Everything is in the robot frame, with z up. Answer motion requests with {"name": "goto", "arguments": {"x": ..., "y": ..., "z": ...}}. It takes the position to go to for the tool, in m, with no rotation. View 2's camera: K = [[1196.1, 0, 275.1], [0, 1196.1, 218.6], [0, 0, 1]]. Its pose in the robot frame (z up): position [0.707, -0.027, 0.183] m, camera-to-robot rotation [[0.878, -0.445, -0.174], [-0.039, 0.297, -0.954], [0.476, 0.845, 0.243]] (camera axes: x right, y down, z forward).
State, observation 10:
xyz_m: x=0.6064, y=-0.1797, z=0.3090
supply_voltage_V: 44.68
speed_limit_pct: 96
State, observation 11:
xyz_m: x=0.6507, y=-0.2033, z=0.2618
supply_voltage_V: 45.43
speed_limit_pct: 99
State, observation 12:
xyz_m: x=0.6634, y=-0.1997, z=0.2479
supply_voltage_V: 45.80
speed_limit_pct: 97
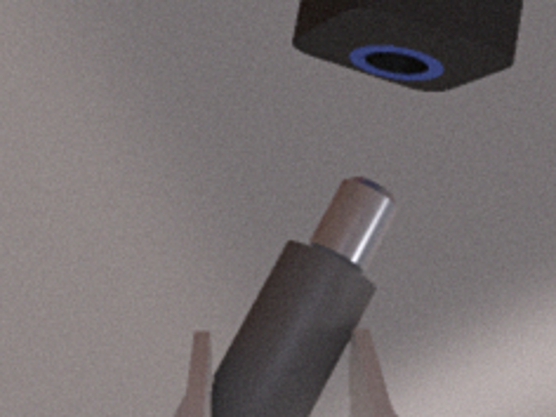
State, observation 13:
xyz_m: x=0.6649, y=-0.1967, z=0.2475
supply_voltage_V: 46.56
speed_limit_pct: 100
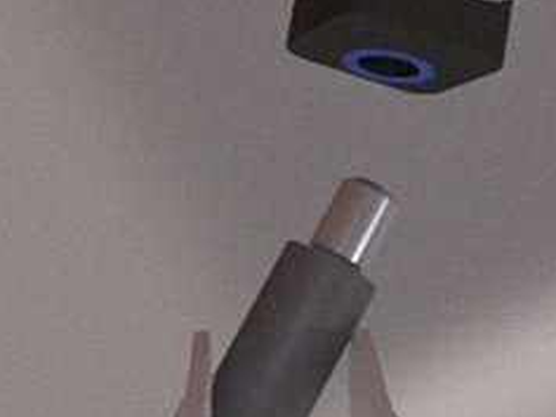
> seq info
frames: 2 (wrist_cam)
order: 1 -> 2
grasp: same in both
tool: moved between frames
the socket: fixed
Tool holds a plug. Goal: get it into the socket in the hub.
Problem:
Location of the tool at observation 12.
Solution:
x=0.6634, y=-0.1997, z=0.2479
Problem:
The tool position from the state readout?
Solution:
x=0.6649, y=-0.1967, z=0.2475
